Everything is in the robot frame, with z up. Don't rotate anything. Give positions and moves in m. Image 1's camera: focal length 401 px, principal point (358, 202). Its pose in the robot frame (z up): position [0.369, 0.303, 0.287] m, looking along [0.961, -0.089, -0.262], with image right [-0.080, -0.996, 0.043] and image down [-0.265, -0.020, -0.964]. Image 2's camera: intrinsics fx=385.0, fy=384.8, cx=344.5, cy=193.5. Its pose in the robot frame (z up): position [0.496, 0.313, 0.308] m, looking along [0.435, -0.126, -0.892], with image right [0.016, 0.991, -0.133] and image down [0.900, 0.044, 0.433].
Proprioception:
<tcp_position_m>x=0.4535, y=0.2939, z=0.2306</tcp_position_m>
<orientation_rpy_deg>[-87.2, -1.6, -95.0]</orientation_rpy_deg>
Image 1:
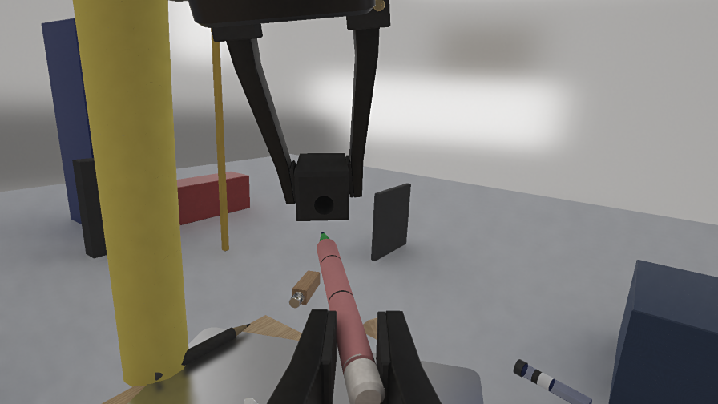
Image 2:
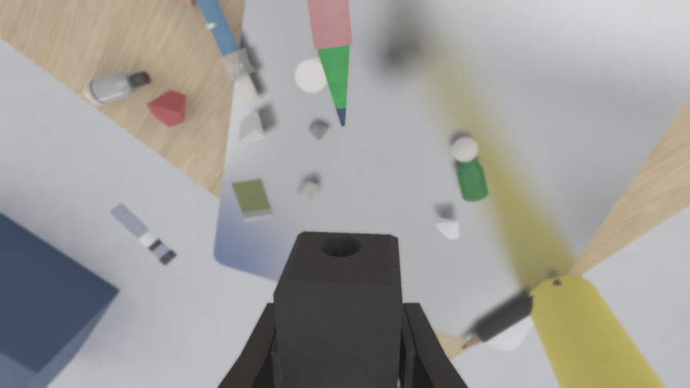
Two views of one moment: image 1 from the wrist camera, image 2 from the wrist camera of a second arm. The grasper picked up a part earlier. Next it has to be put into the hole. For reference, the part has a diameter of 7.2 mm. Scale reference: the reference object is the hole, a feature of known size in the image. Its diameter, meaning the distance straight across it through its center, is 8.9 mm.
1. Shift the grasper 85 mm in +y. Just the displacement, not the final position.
x=0.0000, y=0.0850, z=0.0000

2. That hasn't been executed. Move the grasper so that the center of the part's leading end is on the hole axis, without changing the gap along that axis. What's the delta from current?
x=-0.0001, y=-0.0005, z=0.0024
